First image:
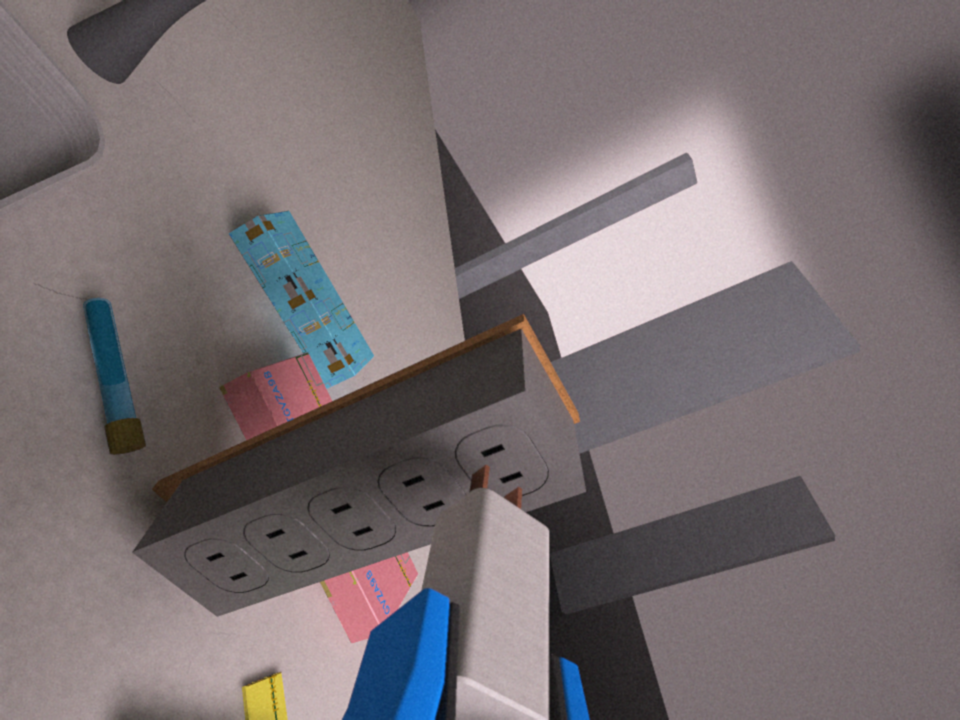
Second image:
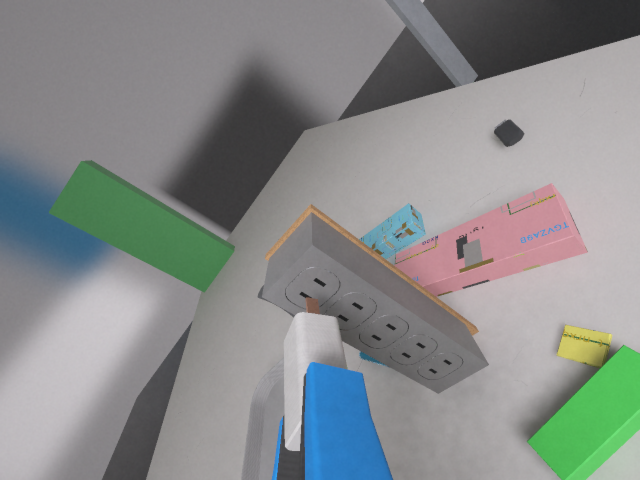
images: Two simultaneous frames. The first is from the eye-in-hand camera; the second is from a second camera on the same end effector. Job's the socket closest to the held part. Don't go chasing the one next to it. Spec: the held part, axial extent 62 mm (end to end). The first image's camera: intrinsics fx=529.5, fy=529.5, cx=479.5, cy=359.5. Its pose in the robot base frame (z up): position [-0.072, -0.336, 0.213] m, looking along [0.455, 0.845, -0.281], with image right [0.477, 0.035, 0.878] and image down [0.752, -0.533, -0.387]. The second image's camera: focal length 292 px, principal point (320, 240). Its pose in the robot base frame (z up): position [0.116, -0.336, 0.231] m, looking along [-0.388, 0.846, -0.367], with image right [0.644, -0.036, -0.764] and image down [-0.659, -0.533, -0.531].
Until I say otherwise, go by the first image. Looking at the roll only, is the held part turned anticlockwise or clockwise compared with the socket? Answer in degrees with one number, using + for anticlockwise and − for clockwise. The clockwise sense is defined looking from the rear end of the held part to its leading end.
21
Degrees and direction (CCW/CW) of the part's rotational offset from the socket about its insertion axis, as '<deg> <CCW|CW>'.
21 CCW
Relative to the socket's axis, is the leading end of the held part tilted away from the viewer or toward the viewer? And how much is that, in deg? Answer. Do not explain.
3 degrees toward
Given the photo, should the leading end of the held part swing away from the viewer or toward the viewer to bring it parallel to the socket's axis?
Away
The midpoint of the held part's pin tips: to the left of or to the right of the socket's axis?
Left
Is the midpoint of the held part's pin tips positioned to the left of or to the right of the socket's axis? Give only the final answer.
Left
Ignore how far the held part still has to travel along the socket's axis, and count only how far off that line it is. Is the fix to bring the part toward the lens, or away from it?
Away from the lens, 4 mm.
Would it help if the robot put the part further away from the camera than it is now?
Yes
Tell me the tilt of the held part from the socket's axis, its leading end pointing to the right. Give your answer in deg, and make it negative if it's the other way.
4
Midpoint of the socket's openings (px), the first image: (502, 464)
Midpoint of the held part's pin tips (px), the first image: (497, 480)
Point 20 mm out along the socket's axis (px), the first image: (502, 513)
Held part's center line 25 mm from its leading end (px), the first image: (489, 555)
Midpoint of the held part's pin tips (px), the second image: (307, 306)
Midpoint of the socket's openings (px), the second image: (312, 289)
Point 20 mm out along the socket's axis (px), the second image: (313, 316)
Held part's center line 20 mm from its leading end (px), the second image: (311, 338)
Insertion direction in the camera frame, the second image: [-0.04, -0.53, 0.85]
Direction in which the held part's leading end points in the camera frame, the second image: [-0.11, -0.57, 0.81]
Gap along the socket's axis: 11 mm
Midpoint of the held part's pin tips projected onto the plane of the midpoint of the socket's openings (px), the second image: (307, 293)
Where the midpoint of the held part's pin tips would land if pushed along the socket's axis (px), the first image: (497, 455)
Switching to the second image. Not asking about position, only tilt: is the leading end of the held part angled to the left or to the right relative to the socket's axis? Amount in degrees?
4 degrees left
